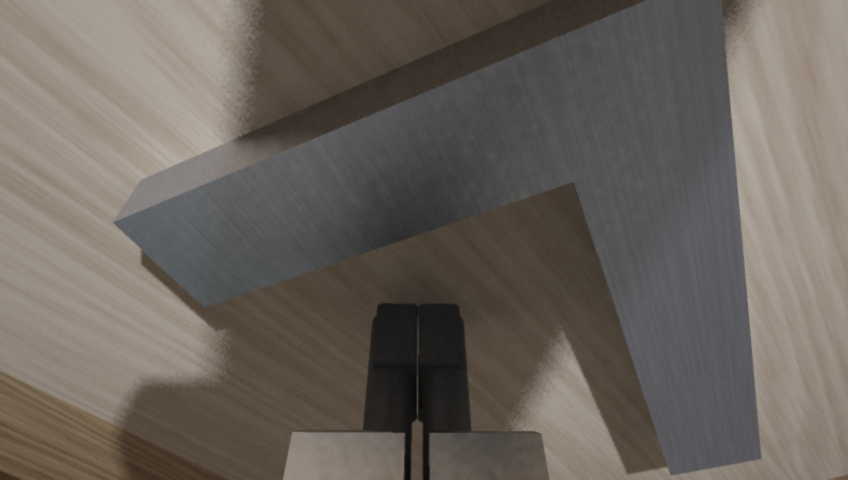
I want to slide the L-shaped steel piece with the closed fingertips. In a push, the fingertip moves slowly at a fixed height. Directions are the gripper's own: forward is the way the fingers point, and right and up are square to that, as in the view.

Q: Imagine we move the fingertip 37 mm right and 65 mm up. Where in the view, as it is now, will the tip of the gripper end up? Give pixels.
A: [653, 82]

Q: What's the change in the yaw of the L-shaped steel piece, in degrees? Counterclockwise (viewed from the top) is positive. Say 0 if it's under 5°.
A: -22

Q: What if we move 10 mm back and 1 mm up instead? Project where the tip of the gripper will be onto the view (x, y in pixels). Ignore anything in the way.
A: [417, 366]

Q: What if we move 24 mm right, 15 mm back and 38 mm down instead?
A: [507, 473]
